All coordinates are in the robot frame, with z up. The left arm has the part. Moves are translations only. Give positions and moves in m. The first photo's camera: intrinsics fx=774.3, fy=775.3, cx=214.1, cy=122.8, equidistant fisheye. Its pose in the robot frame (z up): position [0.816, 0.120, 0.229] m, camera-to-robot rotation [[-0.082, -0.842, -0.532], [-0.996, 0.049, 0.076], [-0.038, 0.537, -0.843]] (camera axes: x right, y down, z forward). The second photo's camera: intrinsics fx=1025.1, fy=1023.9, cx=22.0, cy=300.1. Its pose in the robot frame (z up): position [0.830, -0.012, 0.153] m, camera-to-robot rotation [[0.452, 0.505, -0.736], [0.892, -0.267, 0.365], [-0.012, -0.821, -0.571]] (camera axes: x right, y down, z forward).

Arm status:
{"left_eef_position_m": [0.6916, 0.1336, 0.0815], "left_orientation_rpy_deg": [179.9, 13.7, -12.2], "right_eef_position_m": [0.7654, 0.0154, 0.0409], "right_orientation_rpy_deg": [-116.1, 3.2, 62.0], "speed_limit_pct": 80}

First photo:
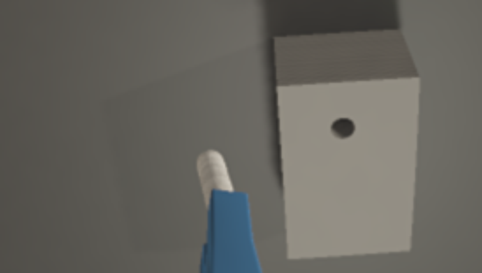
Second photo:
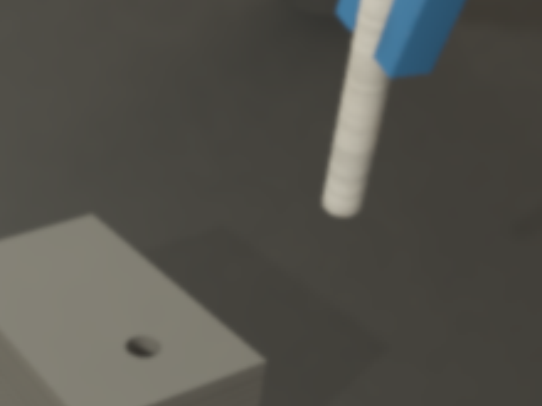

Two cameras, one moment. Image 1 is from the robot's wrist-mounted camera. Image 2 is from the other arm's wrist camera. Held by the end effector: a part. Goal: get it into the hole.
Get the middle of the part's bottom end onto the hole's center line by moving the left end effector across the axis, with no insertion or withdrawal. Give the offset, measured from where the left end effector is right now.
[-0.0107, -0.0431, 0.0000]
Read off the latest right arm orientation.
[-116.1, 3.2, 62.0]
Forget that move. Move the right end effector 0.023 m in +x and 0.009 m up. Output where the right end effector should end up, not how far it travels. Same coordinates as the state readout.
[0.7884, 0.0154, 0.0499]
